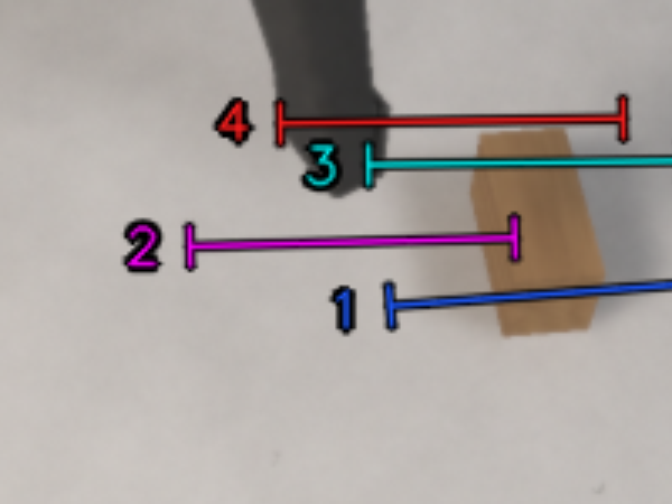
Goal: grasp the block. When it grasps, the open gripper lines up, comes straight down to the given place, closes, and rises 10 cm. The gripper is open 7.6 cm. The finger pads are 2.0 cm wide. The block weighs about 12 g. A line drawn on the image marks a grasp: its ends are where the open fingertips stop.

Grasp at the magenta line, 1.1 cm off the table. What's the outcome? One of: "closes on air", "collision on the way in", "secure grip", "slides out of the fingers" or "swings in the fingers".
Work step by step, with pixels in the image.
Open fingertips: (189, 246) and (514, 237)
Way in: a finger hits the block at (522, 176).
Answer: collision on the way in
